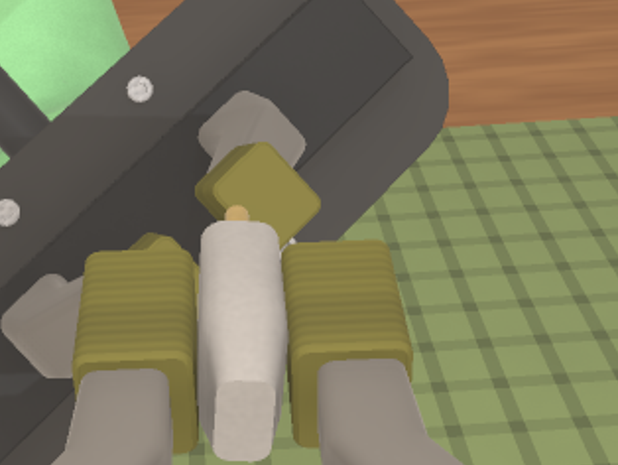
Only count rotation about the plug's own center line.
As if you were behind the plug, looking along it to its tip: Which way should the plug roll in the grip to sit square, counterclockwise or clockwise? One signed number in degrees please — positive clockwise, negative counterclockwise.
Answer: -5.3

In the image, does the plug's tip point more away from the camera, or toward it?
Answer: Away
